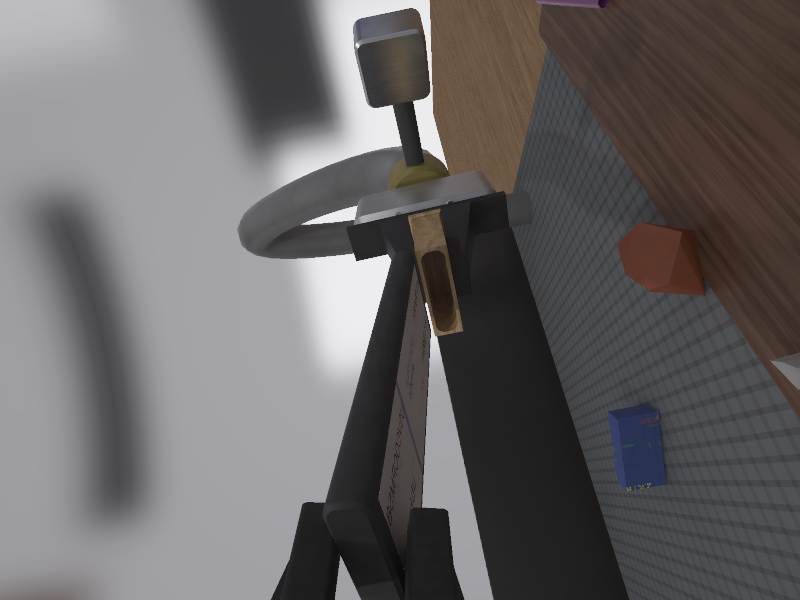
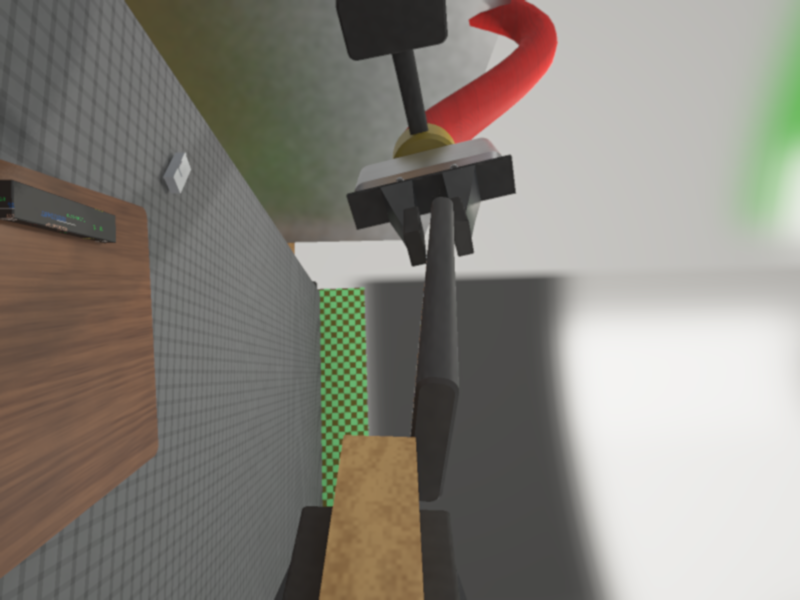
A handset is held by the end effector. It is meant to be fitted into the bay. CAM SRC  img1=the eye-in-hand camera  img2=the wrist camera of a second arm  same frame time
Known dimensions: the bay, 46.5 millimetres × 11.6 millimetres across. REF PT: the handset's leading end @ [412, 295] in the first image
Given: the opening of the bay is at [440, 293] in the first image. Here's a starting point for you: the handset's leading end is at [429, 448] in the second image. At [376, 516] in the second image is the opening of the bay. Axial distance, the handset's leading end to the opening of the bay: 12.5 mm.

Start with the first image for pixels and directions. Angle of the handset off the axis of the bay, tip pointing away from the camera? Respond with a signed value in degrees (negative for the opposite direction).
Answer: +4

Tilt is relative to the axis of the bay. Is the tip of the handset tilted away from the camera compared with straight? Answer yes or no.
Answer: yes

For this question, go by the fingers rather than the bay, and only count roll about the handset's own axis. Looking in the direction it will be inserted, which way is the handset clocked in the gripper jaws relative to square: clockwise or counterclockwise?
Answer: Counterclockwise

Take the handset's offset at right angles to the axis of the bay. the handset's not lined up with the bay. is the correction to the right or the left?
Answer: to the right

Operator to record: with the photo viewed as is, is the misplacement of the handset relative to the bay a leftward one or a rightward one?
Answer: Leftward

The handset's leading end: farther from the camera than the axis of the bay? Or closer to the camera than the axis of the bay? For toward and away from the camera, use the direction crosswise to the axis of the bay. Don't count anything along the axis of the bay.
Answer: Closer

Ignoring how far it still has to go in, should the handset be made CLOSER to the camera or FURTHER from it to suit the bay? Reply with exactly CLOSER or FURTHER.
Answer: FURTHER

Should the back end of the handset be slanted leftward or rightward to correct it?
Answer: It should be slanted rightward.

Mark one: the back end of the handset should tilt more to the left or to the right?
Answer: right
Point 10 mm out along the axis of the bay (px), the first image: [442, 304]
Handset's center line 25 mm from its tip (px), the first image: [408, 324]
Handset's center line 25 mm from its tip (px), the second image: [432, 380]
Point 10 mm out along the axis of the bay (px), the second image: [377, 481]
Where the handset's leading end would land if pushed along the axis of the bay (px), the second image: [433, 490]
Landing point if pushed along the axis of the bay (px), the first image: [411, 282]

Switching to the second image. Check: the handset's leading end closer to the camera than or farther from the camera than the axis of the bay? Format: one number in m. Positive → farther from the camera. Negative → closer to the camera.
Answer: -0.0083
